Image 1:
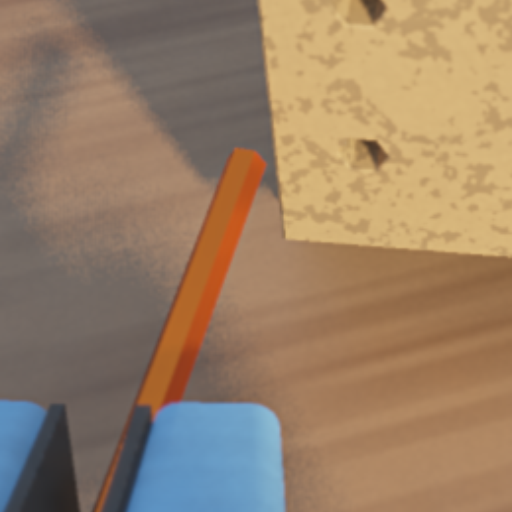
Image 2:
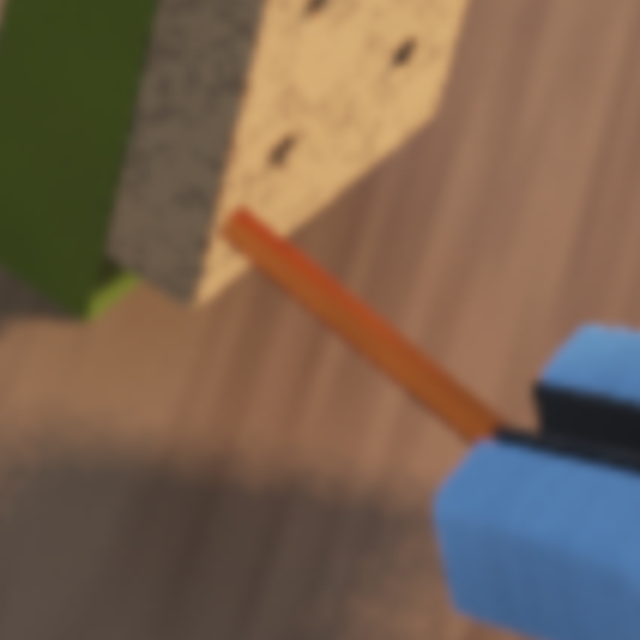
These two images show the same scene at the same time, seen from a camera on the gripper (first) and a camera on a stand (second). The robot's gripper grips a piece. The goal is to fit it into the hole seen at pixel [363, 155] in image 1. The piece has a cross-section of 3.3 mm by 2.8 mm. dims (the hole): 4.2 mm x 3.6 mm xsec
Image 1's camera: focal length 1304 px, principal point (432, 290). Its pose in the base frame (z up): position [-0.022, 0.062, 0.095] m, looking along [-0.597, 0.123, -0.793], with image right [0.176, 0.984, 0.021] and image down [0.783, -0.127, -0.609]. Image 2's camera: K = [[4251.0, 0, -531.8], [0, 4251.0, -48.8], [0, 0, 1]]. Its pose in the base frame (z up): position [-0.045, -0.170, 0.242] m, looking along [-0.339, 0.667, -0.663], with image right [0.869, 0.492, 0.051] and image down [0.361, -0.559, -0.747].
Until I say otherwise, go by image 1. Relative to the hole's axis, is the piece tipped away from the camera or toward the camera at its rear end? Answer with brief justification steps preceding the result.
Tip at (247, 159)
20 mm back along its center line: (172, 361)
If it were straight, that would be at (200, 359)
The difference has a component of 8.0 px away from the camera
At about 7.48 px/mm, that's 8.0 / 7.48 = 1.1 mm
Its rear end leans asin(1.1 / 20) = 3° that way, so its tip points toward the camera
Final answer: away
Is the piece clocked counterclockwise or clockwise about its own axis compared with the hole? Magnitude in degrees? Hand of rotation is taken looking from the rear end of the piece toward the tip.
0 degrees
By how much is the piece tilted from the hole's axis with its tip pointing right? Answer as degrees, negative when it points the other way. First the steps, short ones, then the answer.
Tip at (247, 159)
20 mm back along its center line: (172, 361)
If it were straight, that would be at (200, 359)
The difference has a component of 28.0 px left
At about 13.93 px/mm, that's 28.0 / 13.93 = 2.0 mm
Its rear end leans asin(2.0 / 20) = 6° that way, so its tip points right
Final answer: 6
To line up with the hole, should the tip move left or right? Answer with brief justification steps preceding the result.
Tip at (247, 159), hole at (363, 155)
Gap along the axis ≈ 2.2 mm
Pushed straight in, it lands at (252, 139)
Its miss has a component of 112.0 px left
Scale that way ≈ 12.13 px/mm
Offset = 112.0 / 12.13 = 9.2 mm
Final answer: right
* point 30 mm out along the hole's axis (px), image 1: (312, 470)
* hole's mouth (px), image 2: (278, 156)
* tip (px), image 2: (231, 221)
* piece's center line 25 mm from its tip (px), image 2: (481, 427)
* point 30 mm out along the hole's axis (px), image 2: (606, 367)
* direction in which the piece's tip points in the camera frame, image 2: [-0.63, -0.56, 0.53]
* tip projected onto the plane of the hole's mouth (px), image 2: (207, 206)
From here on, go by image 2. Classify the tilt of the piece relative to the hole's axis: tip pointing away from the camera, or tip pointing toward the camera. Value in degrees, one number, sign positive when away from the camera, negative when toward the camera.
3
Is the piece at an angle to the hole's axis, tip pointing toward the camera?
no
